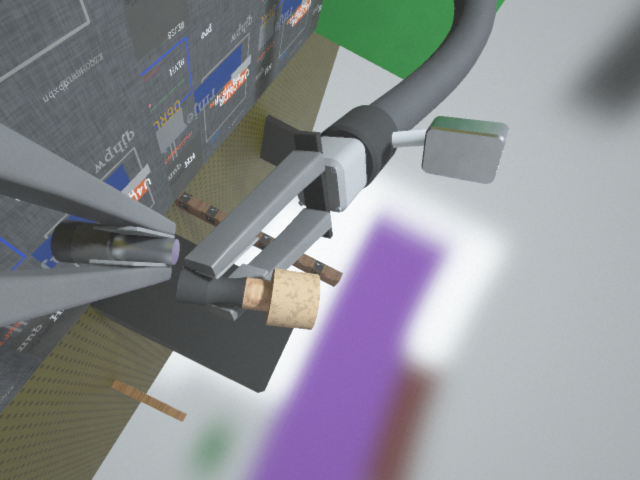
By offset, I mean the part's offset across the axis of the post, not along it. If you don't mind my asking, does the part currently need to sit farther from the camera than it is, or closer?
closer
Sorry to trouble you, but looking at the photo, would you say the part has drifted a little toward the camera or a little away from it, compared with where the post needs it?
away
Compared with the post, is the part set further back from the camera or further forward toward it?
Further back
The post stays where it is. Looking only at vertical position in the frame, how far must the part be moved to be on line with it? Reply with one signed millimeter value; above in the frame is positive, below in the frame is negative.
+16 mm
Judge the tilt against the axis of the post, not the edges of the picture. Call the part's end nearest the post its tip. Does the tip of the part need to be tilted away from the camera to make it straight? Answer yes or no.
yes
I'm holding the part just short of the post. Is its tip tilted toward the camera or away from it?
Toward the camera.
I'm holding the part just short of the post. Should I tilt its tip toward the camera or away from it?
Away from the camera.
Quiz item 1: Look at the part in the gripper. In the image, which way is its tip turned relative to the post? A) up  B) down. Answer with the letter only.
A
